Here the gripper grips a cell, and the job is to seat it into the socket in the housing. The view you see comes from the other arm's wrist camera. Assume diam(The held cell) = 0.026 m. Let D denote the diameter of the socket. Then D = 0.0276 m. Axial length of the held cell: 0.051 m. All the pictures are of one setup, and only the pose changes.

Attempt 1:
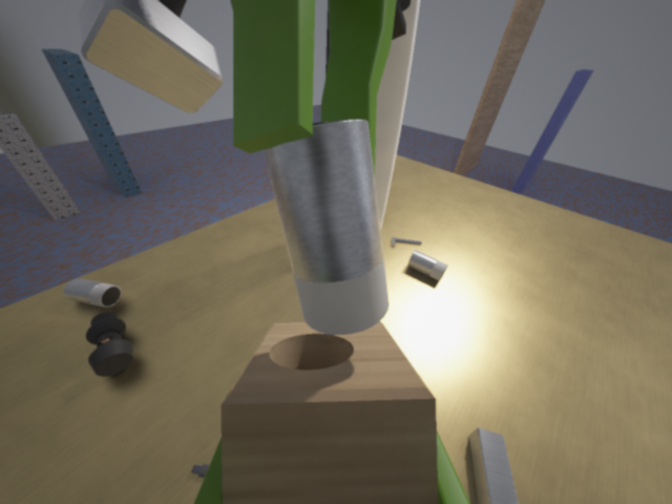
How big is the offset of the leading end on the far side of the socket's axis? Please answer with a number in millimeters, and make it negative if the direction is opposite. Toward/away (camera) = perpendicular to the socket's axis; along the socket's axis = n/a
-6.8
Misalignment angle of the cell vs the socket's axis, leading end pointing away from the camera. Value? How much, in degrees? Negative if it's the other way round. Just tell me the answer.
18
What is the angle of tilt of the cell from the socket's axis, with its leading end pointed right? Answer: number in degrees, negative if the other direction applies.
9
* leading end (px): (345, 307)
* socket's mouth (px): (312, 348)

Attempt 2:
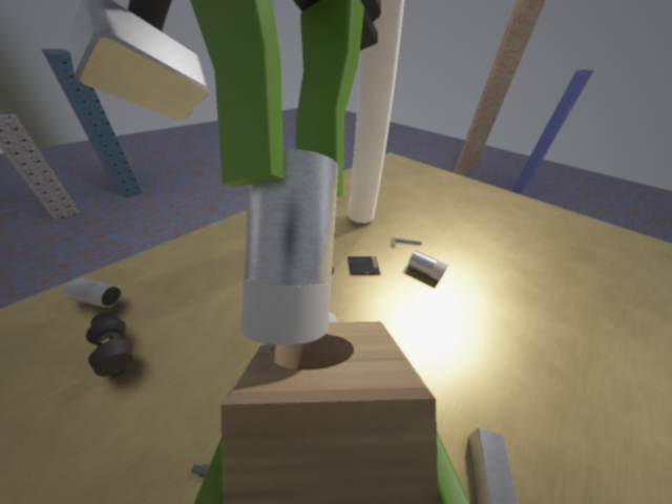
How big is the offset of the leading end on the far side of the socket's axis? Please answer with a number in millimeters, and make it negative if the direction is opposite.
-5.5
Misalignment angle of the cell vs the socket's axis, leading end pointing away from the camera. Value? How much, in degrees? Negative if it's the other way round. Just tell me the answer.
2
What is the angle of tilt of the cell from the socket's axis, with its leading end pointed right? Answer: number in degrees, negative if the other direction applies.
-5
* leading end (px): (285, 327)
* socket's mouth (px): (312, 348)

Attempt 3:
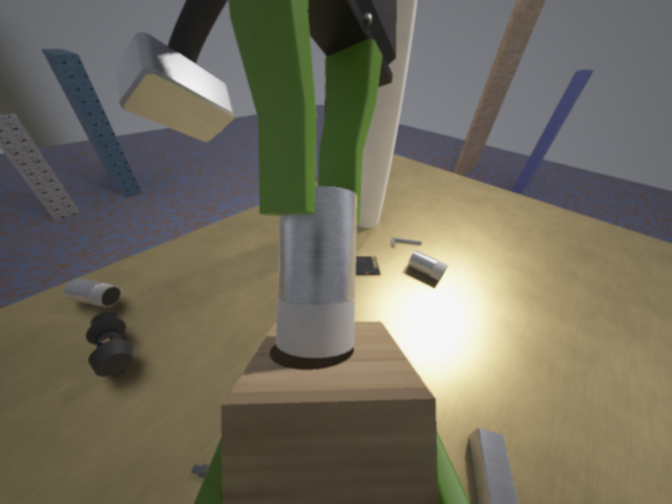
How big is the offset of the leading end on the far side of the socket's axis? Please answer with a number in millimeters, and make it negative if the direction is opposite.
1.7
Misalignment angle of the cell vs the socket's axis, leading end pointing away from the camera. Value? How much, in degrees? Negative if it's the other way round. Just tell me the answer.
-1
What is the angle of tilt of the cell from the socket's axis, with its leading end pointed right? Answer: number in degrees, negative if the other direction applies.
-3
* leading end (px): (315, 342)
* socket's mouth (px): (312, 348)

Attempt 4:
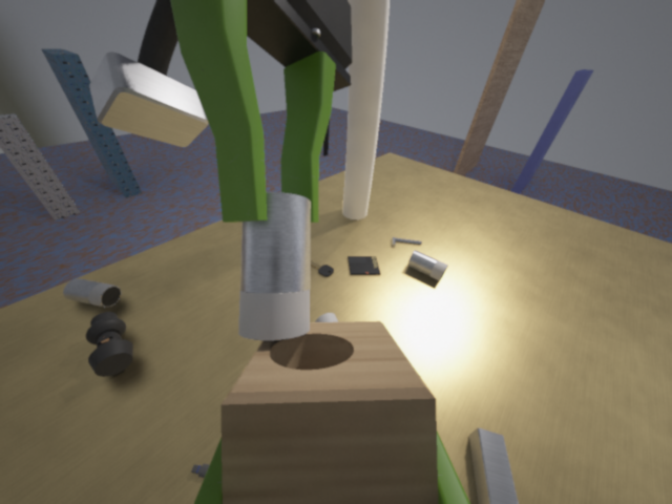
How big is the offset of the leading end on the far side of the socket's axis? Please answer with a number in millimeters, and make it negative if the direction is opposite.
14.0
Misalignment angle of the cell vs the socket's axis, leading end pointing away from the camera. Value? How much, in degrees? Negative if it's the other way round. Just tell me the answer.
-5
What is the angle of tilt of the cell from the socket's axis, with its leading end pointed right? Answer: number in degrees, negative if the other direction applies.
-2
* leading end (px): (275, 331)
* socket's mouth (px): (312, 348)

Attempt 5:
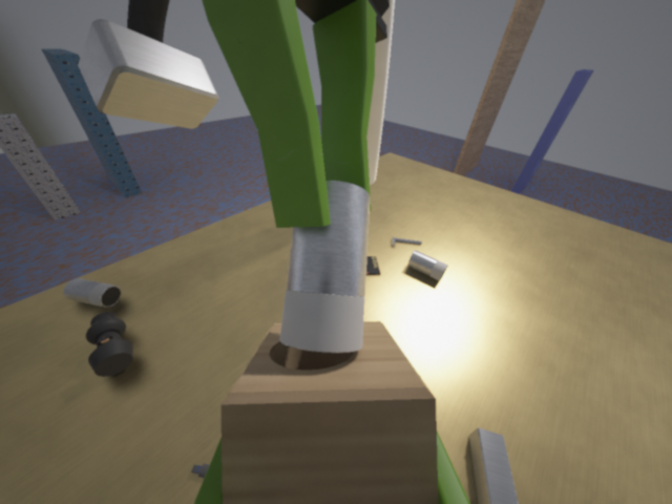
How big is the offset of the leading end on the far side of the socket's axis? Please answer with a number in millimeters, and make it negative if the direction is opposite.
-3.4
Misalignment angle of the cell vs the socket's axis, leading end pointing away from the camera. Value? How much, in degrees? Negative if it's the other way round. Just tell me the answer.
-12
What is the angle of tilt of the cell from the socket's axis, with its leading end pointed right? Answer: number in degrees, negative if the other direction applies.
-7
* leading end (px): (321, 343)
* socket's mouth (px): (312, 348)

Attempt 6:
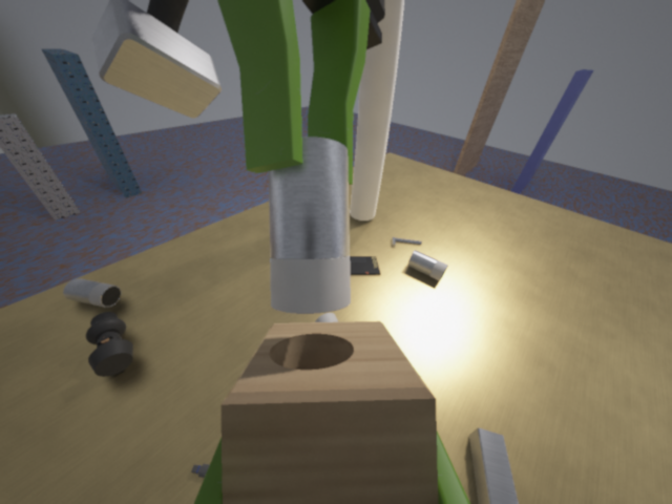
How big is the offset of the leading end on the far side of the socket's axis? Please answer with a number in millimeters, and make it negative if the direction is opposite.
0.0
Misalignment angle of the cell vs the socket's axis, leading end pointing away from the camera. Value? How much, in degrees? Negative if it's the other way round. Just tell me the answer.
0
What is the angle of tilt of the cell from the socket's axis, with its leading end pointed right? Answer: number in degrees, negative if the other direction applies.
0
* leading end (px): (311, 303)
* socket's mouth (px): (312, 348)

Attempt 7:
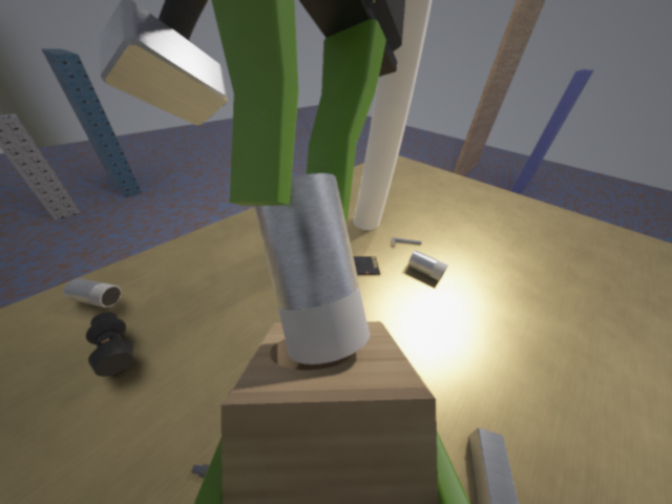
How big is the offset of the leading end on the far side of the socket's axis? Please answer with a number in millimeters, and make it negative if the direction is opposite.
-4.0
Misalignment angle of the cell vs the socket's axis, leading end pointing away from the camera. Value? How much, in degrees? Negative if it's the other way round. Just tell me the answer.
1
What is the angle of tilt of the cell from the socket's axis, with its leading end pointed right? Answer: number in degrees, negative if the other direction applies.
11
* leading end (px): (329, 341)
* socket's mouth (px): (312, 348)

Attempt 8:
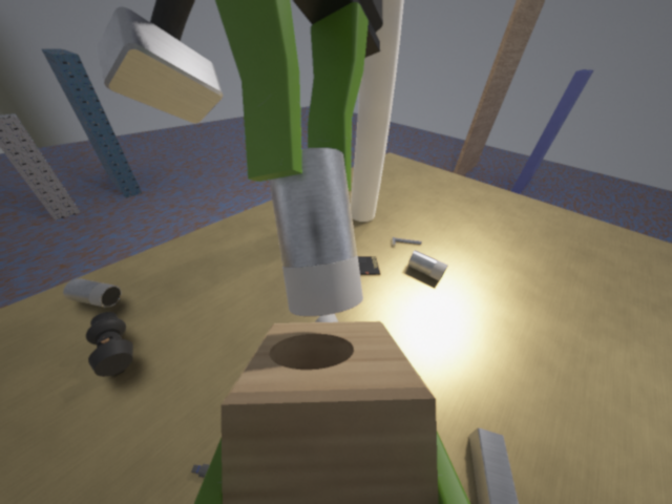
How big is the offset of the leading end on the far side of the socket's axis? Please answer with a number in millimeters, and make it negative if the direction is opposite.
4.8
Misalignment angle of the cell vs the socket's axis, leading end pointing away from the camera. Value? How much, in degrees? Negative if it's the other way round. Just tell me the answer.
2
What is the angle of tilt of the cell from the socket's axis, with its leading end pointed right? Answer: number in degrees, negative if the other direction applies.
7
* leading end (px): (326, 303)
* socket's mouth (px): (312, 348)
